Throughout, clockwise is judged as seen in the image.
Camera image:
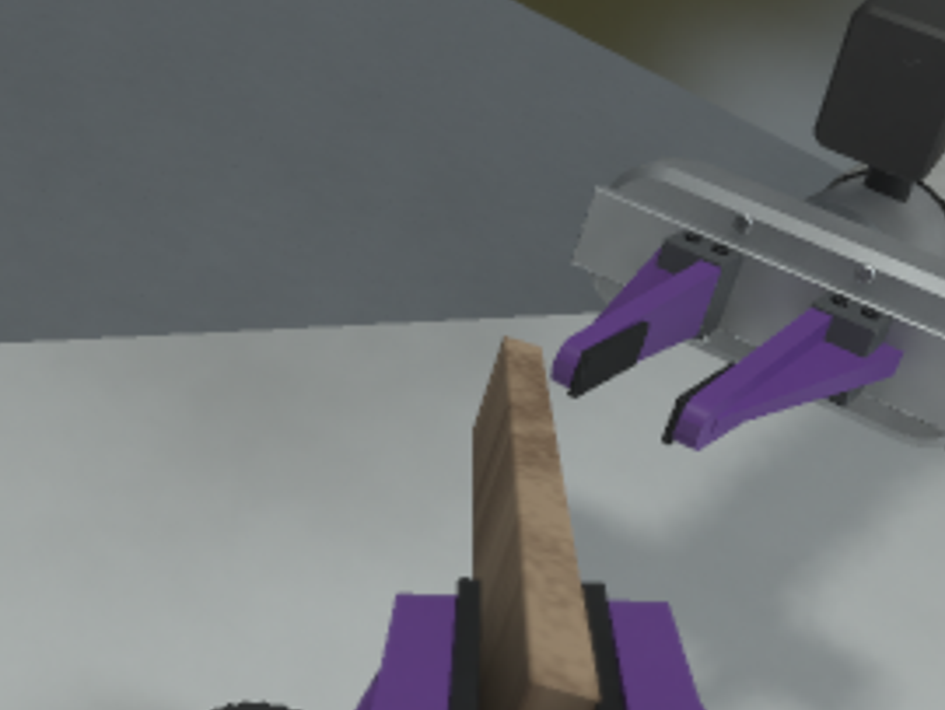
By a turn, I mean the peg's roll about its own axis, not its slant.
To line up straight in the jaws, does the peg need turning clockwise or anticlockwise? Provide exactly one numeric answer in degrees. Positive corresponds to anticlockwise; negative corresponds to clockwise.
+16
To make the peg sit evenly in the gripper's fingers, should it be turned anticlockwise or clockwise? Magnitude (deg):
anticlockwise, 16°
